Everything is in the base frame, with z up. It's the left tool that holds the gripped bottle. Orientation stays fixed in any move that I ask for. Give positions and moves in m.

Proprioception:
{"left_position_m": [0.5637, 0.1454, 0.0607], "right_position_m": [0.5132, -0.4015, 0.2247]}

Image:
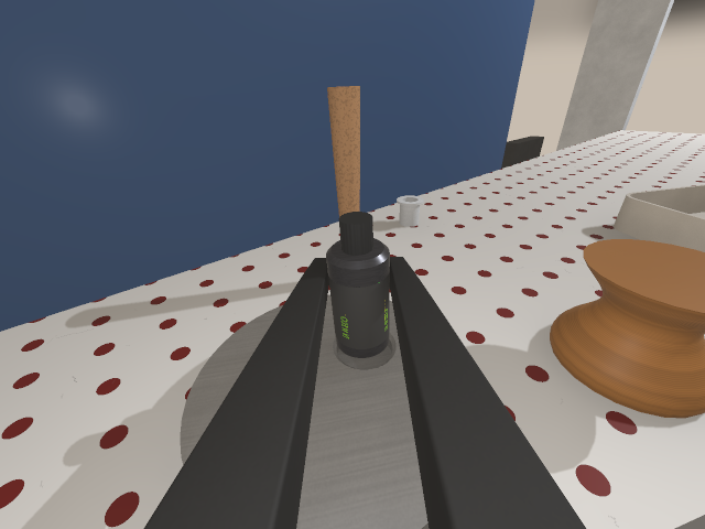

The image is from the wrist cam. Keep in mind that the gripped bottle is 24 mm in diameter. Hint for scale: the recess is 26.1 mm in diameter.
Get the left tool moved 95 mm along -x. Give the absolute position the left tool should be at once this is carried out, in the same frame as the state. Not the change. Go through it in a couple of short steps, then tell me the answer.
Now at [0.5637, 0.1454, 0.0607]
Move by [-0.0950, 0.0000, 0.0000]
x: 0.5637 - 0.0950 = 0.4687
y: 0.1454 + 0.0000 = 0.1454
z: 0.0607 + 0.0000 = 0.0607
Final answer: [0.4687, 0.1454, 0.0607]
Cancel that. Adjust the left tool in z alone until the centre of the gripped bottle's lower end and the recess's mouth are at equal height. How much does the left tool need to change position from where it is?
[0.0000, 0.0000, -0.0039]
